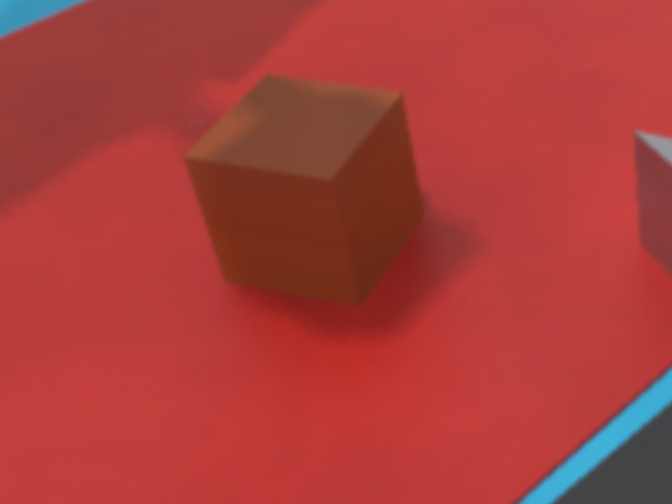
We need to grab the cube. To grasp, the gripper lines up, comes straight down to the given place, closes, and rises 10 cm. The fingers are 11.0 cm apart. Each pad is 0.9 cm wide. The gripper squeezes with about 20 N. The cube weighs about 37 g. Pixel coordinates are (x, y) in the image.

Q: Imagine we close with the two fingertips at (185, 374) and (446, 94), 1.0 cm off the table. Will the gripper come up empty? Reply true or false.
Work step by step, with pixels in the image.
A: Way in: clear.
The fingers overlap it by 2.5 cm from their tips.
Width at the pads: 3.4 cm
Once gripped, the pads press on it about 5° from head-on.
Weight: about 37 g
Center of mass: (312, 188), 0.3 cm horizontally from the middle of where it's gripped
The pads can hold that.
Answer: false
